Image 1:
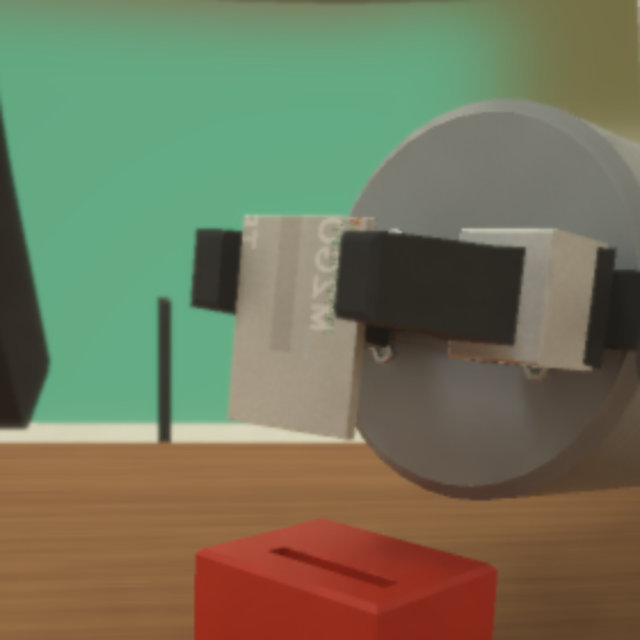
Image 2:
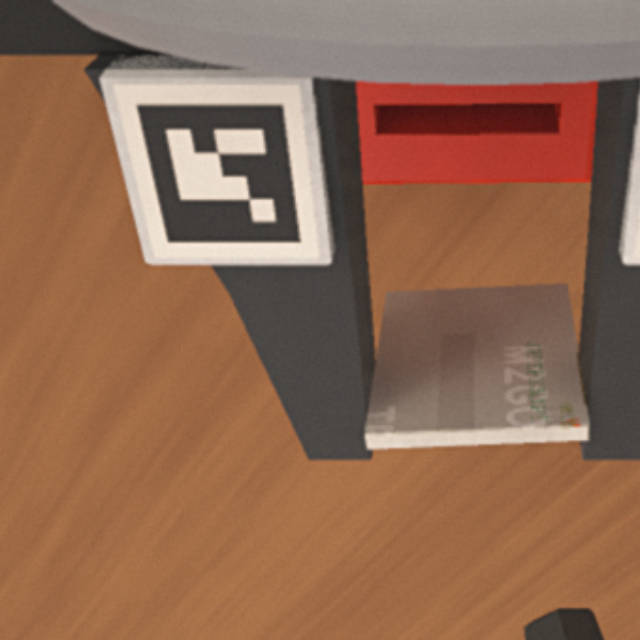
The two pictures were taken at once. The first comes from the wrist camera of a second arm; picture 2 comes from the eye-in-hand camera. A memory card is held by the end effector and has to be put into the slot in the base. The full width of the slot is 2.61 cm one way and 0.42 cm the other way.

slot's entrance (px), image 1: (331, 565)
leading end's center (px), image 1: (288, 429)
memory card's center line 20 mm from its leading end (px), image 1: (300, 298)
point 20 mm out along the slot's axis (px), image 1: (336, 448)
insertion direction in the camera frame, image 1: [-0.04, 0.97, 0.23]
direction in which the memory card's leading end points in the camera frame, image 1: [-0.10, 0.99, 0.13]
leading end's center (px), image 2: (477, 293)
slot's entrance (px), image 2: (468, 119)
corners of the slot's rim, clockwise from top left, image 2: (374, 105), (561, 103), (559, 133), (376, 134)
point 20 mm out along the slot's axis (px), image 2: (470, 191)
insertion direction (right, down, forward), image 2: [-0.02, -0.73, 0.68]
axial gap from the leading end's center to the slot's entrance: 24.7 mm
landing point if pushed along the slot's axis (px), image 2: (473, 198)
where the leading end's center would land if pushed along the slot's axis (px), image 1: (283, 582)

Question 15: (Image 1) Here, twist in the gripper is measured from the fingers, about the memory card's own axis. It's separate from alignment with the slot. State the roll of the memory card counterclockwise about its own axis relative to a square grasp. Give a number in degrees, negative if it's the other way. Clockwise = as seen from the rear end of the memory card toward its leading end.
3

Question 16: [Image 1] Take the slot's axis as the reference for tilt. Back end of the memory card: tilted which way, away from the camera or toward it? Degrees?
Away from the camera, 6°

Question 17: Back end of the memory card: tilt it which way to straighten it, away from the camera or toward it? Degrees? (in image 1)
Toward the camera, 6°

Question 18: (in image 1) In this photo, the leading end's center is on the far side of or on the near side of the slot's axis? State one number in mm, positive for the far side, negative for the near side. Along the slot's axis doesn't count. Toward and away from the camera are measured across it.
-9.5

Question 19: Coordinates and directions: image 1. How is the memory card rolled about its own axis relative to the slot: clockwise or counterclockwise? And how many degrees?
3° counterclockwise

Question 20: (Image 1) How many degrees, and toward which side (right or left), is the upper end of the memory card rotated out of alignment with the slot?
3° to the right

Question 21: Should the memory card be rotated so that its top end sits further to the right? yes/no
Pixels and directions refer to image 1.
no

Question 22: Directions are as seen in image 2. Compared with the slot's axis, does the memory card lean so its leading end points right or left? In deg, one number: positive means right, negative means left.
1

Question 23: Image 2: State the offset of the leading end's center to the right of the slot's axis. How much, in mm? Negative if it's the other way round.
0.3
